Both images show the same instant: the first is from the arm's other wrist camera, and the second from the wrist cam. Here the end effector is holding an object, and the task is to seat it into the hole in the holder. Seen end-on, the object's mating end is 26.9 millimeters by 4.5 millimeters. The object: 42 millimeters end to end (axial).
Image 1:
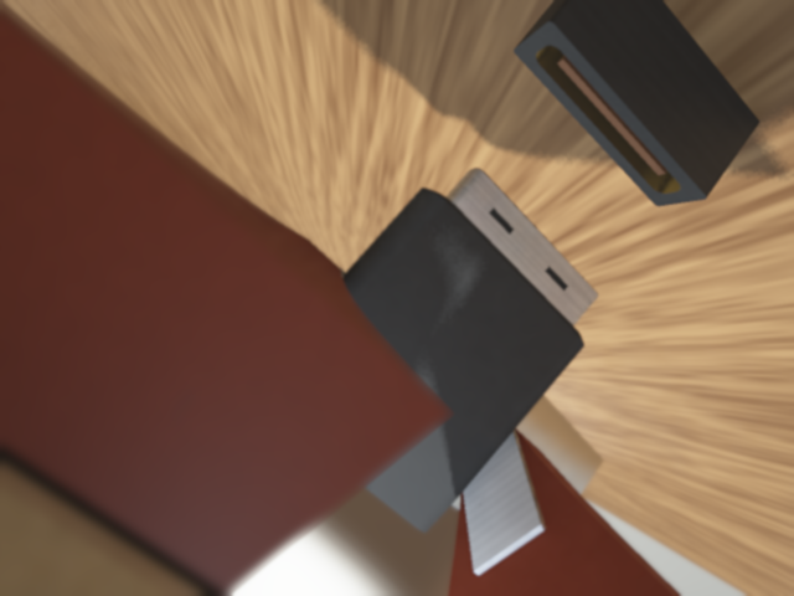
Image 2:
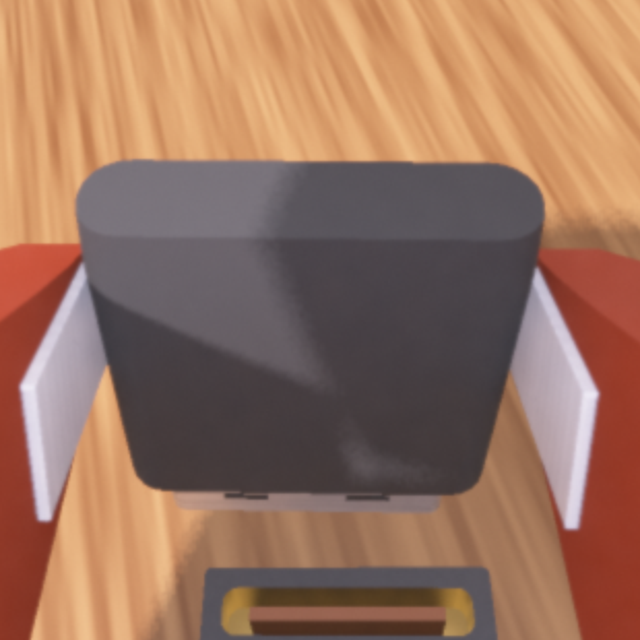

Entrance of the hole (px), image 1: (609, 124)
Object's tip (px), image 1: (536, 234)
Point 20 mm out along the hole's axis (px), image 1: (523, 237)
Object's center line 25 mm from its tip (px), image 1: (422, 365)
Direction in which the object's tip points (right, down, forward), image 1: [0.66, -0.75, 0.09]
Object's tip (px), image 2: (306, 491)
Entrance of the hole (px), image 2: (347, 611)
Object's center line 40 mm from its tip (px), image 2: (309, 219)
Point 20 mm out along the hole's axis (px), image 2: (345, 539)
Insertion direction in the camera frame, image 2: [0.05, 0.68, 0.73]
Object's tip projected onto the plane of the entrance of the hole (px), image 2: (312, 550)
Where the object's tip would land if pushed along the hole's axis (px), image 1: (596, 154)
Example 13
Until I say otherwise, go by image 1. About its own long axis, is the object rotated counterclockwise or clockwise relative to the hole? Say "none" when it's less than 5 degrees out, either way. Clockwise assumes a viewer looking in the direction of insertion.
none
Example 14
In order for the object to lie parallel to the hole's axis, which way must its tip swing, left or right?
Left
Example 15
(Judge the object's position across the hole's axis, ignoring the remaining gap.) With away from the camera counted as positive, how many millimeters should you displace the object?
-7.5 mm
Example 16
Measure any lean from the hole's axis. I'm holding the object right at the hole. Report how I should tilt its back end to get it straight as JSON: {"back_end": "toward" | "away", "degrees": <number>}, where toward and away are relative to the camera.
{"back_end": "toward", "degrees": 3}
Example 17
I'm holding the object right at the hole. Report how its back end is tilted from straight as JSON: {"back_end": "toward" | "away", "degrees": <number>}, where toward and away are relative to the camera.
{"back_end": "away", "degrees": 3}
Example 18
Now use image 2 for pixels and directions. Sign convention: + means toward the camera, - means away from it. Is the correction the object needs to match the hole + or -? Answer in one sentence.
The correction is +.
